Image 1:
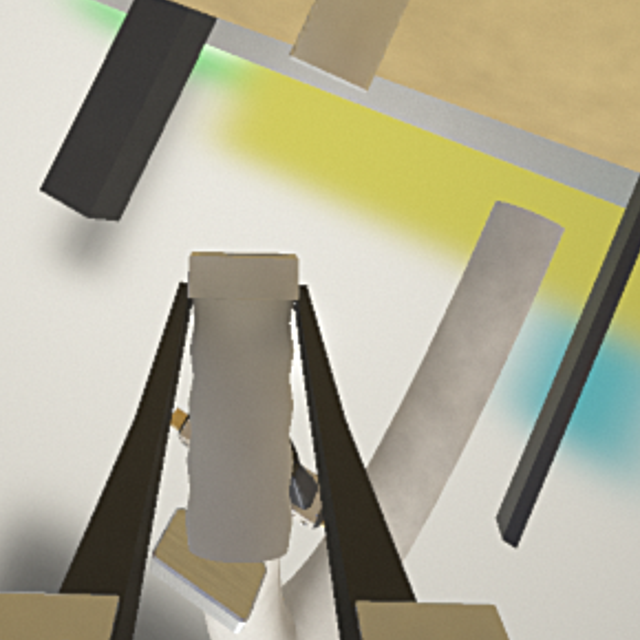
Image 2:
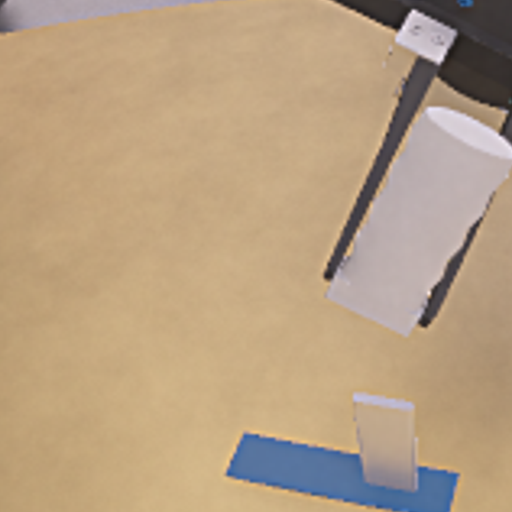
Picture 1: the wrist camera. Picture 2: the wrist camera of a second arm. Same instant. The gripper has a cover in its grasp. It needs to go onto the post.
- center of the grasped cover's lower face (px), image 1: [243, 254]
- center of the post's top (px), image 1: [327, 74]
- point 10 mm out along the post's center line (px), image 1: [311, 108]
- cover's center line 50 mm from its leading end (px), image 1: [239, 454]
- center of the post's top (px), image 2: [383, 401]
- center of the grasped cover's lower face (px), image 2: [370, 307]
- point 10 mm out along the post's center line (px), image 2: [381, 383]
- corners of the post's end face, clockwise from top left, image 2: [354, 392], [414, 402], [411, 411], [351, 400]
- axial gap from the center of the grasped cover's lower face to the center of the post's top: 51.7 mm
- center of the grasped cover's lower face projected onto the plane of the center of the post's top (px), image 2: [380, 412]
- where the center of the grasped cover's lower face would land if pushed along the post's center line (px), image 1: [326, 78]
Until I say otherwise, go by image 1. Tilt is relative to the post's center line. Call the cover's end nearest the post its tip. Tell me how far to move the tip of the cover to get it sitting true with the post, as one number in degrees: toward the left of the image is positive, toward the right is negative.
-24°
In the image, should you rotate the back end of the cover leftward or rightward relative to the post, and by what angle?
Leftward, 24°
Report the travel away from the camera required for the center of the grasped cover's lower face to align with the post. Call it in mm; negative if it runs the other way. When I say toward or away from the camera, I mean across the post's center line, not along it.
-4.9
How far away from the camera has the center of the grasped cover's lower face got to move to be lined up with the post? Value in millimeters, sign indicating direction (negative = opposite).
-4.9
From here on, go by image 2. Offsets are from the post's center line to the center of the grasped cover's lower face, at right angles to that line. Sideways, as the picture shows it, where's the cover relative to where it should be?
Too far left
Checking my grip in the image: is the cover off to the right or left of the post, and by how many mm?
Left, 1.3 mm
